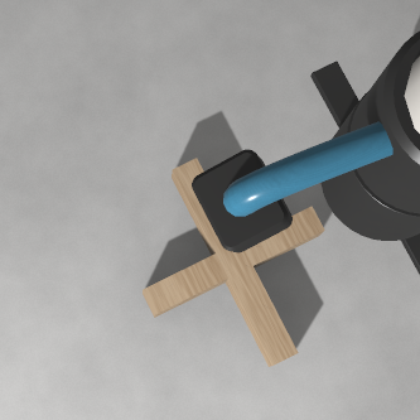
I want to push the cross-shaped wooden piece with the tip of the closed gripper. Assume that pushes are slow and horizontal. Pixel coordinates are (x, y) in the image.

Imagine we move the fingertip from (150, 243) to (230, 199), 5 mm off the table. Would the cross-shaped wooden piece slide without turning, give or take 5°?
No

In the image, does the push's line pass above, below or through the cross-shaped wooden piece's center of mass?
Above it

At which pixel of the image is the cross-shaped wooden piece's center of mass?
(232, 262)

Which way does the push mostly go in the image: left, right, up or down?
right
